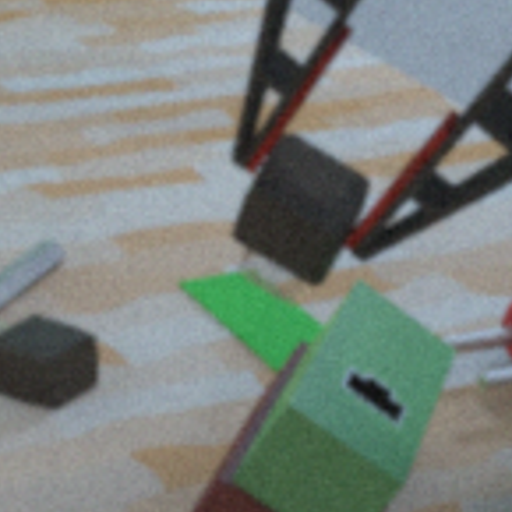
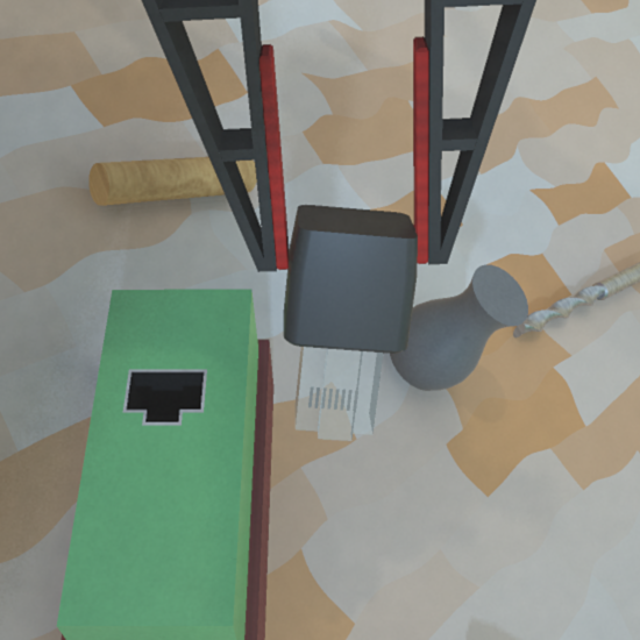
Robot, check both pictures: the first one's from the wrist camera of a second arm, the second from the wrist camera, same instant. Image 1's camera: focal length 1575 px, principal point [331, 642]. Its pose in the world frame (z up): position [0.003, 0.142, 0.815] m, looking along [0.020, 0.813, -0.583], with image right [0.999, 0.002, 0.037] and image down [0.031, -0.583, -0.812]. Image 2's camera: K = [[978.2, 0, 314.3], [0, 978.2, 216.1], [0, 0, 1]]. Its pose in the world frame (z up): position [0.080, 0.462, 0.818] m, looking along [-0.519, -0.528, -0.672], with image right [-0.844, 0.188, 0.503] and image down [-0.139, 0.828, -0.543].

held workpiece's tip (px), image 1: [273, 277]
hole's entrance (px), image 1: [374, 396]
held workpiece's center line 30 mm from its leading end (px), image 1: [309, 190]
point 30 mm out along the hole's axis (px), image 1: [472, 271]
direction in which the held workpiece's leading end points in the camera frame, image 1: [-0.23, 0.25, 0.94]
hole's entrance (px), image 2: [165, 390]
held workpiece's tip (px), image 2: [332, 422]
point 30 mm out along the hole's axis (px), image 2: [136, 282]
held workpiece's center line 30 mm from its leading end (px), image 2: [354, 235]
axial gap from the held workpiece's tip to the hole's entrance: 3.6 mm
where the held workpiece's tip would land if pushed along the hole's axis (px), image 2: [332, 433]
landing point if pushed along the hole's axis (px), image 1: [263, 292]
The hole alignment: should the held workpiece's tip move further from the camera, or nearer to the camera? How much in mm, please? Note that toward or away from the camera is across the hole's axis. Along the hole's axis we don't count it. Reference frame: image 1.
nearer, 6.1 mm
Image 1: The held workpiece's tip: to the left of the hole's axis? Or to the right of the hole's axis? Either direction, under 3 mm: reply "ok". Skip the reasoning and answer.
left
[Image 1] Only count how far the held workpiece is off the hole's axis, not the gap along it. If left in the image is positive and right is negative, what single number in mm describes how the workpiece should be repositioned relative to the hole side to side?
-27.1 mm
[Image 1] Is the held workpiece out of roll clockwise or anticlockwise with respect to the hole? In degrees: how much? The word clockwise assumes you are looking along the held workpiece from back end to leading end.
anticlockwise, 1°
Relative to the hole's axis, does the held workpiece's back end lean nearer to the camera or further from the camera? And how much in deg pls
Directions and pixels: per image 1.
nearer, 34°
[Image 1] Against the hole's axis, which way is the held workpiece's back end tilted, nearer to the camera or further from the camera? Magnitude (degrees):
nearer, 34°
